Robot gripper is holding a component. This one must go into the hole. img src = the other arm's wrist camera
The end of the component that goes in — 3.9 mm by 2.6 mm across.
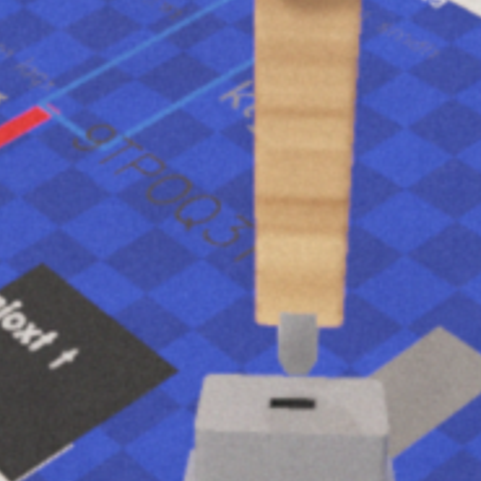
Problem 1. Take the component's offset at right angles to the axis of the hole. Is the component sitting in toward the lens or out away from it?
out
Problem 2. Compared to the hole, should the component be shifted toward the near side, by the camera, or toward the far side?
Toward the near side, 4.1 mm.
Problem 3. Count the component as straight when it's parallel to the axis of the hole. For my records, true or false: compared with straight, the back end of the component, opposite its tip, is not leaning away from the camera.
True
